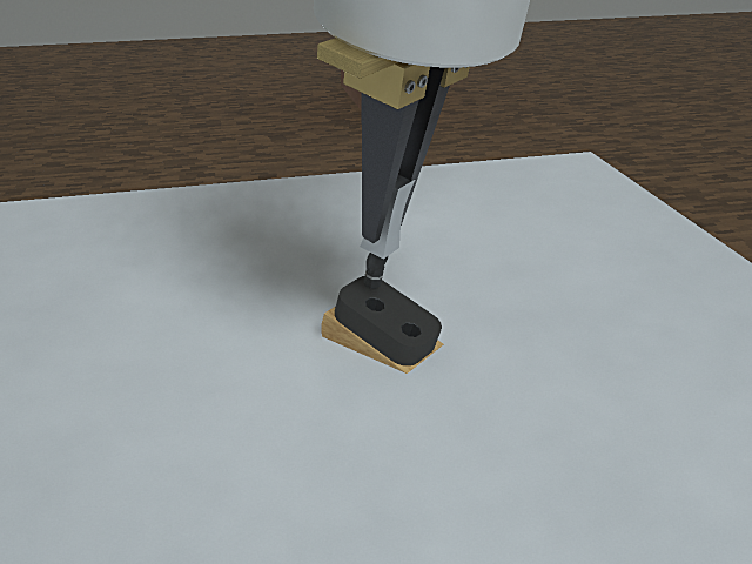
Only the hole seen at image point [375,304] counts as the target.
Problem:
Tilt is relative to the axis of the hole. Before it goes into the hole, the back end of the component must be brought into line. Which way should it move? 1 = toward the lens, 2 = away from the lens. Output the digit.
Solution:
1
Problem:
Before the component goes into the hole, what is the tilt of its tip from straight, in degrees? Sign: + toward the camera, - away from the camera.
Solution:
+3.2°
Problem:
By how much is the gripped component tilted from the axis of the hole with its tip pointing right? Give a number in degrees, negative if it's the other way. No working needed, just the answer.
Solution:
3.5
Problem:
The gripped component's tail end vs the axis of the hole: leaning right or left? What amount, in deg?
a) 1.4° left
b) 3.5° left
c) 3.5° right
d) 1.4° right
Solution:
b
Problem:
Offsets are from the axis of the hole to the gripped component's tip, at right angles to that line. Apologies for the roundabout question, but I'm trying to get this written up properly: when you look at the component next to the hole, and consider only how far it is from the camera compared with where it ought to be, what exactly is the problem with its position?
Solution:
It's too far from the camera
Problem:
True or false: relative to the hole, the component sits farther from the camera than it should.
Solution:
True
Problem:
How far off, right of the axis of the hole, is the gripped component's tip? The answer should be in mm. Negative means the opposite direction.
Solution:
-4
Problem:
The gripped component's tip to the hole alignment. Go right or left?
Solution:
right
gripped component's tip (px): (371, 284)
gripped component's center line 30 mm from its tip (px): (383, 231)
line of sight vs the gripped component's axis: 55.7°
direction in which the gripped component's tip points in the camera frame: [-0.17, 0.81, 0.56]
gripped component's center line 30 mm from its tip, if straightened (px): (386, 234)
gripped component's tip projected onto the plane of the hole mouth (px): (370, 288)
